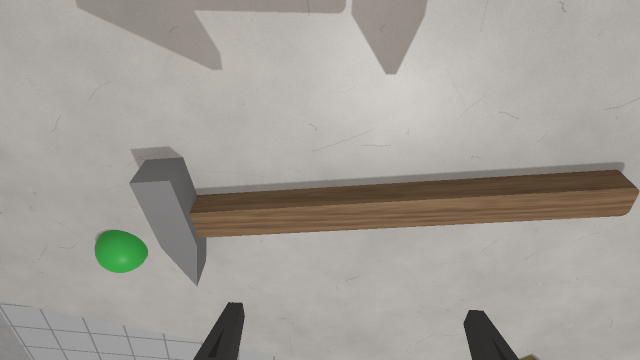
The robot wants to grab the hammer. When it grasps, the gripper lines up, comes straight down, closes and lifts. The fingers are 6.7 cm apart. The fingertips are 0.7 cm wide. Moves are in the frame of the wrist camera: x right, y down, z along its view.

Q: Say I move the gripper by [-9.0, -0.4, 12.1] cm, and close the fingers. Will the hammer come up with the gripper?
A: Yes.

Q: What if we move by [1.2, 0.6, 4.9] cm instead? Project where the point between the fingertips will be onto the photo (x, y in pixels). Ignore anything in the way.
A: [371, 286]

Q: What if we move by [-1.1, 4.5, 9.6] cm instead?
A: [318, 333]

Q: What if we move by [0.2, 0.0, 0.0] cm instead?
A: [361, 313]

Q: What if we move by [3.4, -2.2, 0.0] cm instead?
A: [465, 239]

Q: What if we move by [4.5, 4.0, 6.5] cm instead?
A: [437, 349]

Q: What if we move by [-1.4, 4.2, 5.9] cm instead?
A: [311, 359]
